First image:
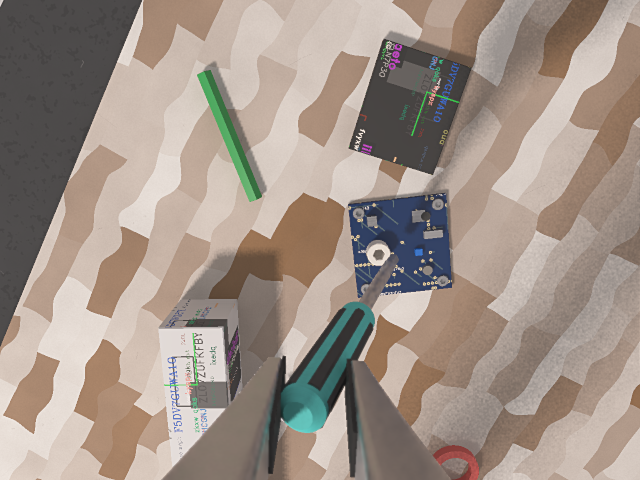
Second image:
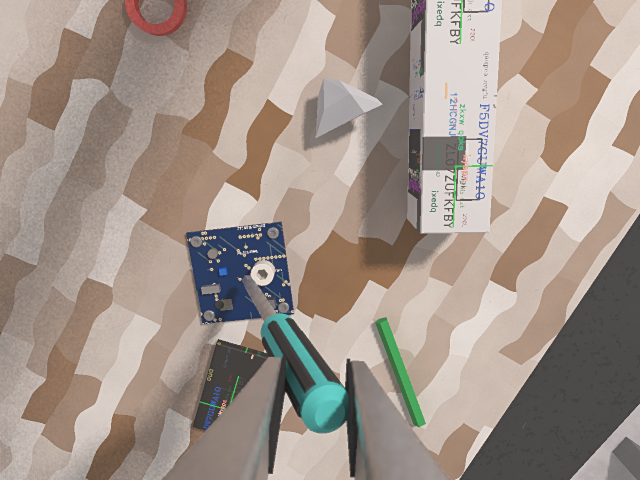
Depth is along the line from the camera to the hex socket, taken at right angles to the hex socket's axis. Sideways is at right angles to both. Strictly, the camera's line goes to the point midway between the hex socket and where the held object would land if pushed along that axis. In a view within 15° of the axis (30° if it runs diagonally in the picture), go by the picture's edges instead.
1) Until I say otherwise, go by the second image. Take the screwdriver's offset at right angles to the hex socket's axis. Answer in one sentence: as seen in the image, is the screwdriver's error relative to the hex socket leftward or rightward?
Its error is leftward.
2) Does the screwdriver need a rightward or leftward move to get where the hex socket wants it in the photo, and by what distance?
Rightward, 6.1 mm
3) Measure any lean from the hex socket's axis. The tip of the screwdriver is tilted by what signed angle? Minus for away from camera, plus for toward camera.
-10°
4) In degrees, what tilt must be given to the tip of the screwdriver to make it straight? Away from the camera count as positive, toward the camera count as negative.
-10°
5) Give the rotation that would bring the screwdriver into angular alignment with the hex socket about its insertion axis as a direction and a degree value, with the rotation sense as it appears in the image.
anticlockwise 9 deg
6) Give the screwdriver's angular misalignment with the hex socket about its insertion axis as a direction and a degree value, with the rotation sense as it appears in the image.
clockwise 9 deg
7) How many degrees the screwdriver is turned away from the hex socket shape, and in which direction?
9° clockwise
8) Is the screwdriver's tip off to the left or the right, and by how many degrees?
The left, 15°
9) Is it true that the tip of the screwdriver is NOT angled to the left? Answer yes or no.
no
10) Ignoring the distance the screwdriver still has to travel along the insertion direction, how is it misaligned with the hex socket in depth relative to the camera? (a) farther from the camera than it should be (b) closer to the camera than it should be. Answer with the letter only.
a
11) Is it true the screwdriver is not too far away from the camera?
No
